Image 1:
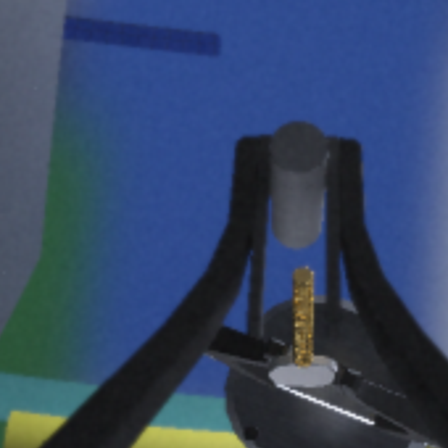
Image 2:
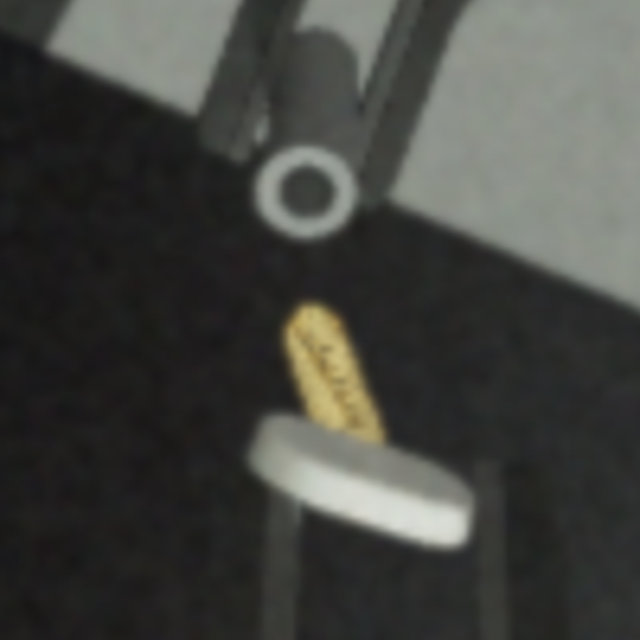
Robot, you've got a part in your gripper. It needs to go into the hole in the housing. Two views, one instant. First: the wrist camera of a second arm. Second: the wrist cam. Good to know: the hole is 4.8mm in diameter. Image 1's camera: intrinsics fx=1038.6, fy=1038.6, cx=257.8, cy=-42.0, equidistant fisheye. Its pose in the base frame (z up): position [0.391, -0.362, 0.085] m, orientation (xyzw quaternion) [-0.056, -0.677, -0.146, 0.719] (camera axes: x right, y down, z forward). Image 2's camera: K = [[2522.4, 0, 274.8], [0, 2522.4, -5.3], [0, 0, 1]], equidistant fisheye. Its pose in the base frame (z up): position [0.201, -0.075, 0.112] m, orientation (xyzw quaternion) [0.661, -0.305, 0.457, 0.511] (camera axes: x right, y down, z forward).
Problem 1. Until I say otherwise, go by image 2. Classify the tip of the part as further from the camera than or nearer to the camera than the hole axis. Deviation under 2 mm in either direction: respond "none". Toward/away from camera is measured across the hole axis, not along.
none
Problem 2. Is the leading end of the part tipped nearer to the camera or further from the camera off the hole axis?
Further
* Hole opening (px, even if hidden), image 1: [296, 225]
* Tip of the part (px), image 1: [302, 275]
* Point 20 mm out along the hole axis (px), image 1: [295, 268]
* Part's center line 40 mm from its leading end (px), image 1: [302, 380]
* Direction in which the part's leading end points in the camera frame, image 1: [-0.03, -0.79, -0.62]
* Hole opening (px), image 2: [306, 192]
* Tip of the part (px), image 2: [313, 330]
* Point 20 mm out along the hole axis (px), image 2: [297, 301]
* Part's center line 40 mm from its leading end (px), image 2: [370, 498]
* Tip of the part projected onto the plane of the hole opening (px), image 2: [321, 198]
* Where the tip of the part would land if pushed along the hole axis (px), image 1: [305, 225]
